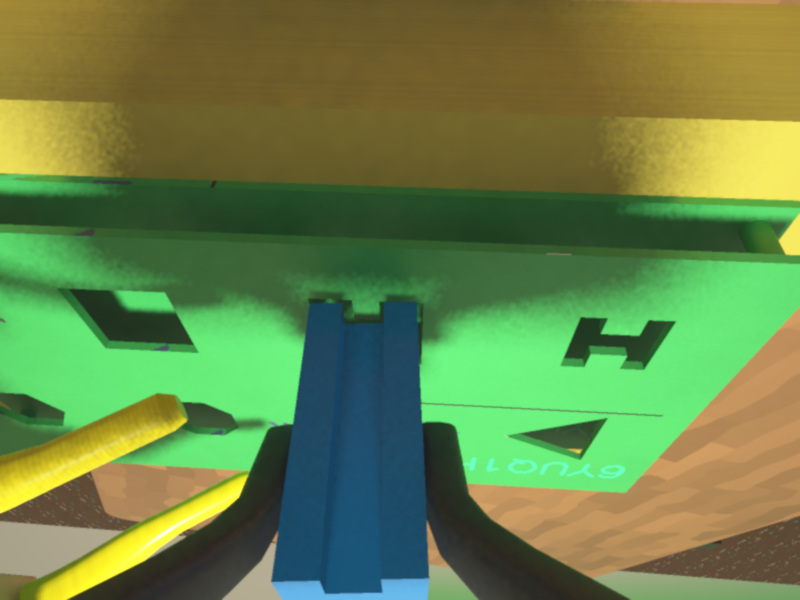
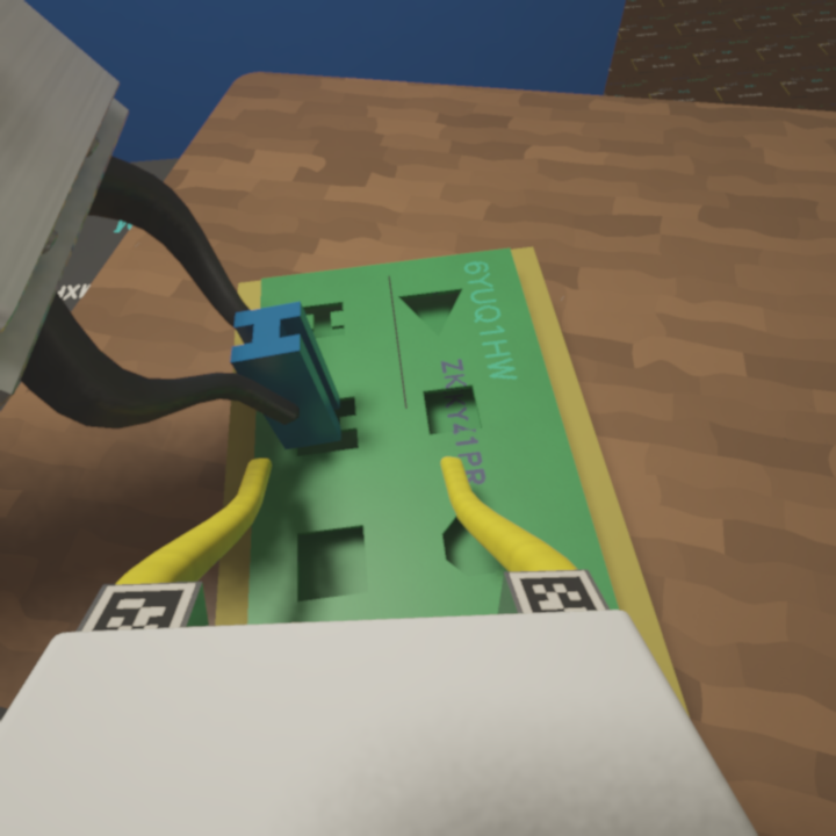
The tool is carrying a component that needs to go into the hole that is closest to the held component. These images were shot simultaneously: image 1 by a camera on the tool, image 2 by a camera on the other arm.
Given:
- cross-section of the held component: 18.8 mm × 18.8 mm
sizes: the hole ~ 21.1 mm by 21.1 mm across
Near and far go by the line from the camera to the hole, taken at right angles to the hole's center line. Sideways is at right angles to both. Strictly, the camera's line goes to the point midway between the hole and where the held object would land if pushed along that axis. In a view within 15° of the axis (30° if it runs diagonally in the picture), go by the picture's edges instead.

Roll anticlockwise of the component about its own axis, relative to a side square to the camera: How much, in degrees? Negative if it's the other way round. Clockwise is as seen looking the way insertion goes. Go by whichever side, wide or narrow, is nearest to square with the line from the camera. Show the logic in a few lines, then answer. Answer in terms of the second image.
Across its leading end, its midline runs from (286, 426) to (340, 417)
Square to the camera, that would run from (287, 434) to (338, 409)
So it's rolled about 21° clockwise
Answer: -21
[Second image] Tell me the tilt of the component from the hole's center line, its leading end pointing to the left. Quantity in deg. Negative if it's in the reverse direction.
-3
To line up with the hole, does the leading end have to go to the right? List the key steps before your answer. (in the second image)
Leading end at (313, 421), hole at (326, 425)
Gap along the axis ≈ 3.2 mm
Pushed straight in, it lands at (315, 426)
Its miss has a component of 10.8 px to the left
Scale that way ≈ 2.94 px/mm
Offset = 10.8 / 2.94 = 3.7 mm
Answer: Yes
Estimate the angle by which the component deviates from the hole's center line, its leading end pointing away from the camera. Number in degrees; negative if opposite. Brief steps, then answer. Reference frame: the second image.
Leading end at (313, 421)
30 mm back along its center line: (283, 364)
If it were straight, that would be at (291, 370)
The difference has a component of 7.8 px further from the camera
At about 2.68 px/mm, that's 7.8 / 2.68 = 2.9 mm
Its back end leans asin(2.9 / 30) = 6° that way, so its leading end points nearer to the camera
Answer: -6
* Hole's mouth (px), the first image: (368, 333)
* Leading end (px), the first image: (366, 336)
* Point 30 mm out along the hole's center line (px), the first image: (349, 486)
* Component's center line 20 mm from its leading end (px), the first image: (362, 432)
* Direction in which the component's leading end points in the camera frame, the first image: [-0.02, -0.73, 0.68]
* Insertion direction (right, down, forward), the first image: [0.06, -0.78, 0.62]
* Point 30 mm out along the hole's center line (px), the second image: (306, 375)
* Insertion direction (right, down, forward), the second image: [0.05, 0.51, 0.86]
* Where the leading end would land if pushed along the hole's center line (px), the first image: (368, 322)
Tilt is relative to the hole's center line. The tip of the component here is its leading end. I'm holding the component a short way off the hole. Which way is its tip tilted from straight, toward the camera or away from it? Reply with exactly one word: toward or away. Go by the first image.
away
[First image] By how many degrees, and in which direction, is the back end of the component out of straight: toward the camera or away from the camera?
5°, toward the camera
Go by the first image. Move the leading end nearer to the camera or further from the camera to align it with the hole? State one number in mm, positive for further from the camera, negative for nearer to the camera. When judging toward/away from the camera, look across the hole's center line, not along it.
3.8
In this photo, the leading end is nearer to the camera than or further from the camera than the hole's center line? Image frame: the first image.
Nearer
